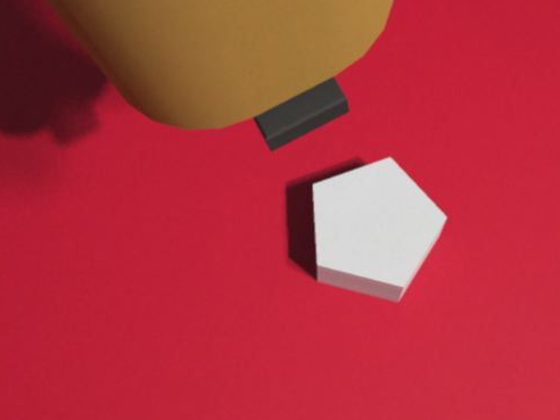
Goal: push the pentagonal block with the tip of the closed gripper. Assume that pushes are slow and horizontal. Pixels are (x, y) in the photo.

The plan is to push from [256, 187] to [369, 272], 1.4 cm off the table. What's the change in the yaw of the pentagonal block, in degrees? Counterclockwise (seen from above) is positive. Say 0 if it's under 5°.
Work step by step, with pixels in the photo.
In the photo, it goes mostly right.
The center of mass is at [372, 230]. Projected to the push's height, it's at [373, 226].
The push's line passes below the center of mass.
Pushing right, below the center of mass, turns it counterclockwise.
Answer: 33
